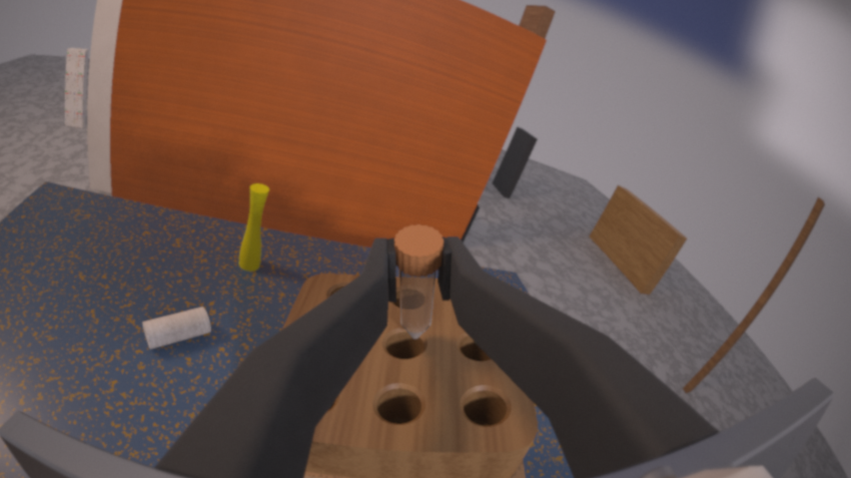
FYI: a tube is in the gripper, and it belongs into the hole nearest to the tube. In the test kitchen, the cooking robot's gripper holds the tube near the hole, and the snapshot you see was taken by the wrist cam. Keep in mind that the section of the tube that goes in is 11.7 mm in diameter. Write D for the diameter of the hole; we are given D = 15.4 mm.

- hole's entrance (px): (404, 342)
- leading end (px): (415, 335)
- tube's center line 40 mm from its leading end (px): (418, 263)
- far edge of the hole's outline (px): (405, 329)
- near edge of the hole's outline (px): (404, 357)
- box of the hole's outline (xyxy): [385, 329, 423, 356]
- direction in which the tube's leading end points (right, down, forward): [0.03, 0.79, 0.61]
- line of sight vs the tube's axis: 34 deg
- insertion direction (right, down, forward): [0.02, 0.89, 0.46]
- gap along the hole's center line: 3.8 mm
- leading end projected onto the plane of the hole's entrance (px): (414, 342)
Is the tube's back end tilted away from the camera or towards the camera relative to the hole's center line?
towards
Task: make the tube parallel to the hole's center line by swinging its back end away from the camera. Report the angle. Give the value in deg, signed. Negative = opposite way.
+11
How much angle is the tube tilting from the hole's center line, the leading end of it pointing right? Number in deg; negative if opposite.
0
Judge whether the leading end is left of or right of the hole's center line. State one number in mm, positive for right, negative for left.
+4.0
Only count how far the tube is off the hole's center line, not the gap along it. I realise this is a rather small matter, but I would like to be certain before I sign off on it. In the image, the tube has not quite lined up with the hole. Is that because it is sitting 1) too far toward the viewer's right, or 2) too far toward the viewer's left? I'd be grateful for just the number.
1
